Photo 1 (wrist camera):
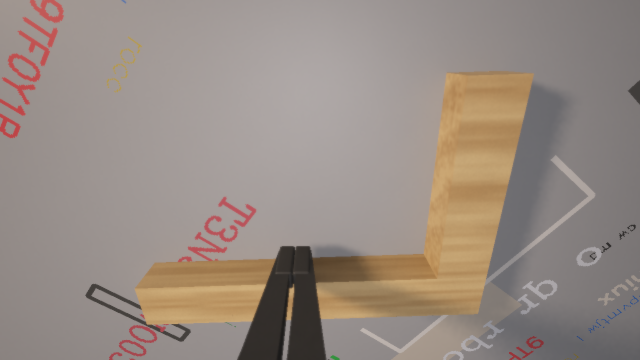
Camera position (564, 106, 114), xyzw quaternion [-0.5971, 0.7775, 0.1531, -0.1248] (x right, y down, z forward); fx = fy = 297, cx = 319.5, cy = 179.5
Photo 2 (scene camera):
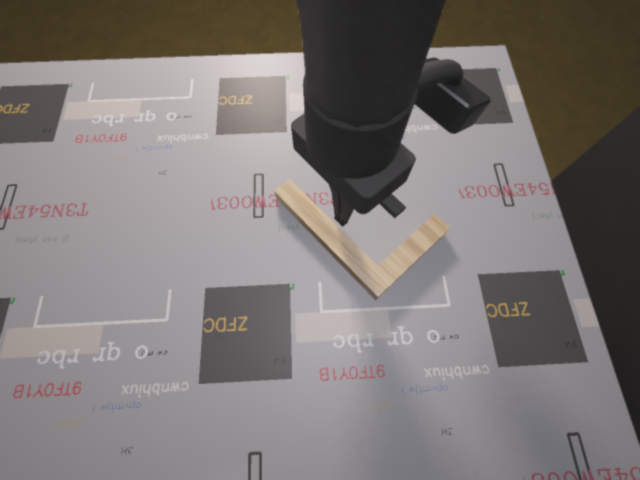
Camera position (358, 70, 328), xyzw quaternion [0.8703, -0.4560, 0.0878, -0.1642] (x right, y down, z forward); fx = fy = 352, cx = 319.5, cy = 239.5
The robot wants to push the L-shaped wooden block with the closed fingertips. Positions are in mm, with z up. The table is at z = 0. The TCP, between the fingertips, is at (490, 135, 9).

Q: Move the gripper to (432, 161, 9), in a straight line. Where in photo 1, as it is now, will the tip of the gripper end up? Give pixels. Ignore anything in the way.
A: (279, 355)

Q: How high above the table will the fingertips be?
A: 9 mm

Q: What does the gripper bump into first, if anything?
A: The L-shaped wooden block

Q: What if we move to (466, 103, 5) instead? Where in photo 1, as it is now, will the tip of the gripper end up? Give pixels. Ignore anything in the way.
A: (378, 274)

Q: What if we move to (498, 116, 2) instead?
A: (332, 220)

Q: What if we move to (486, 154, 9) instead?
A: (257, 271)
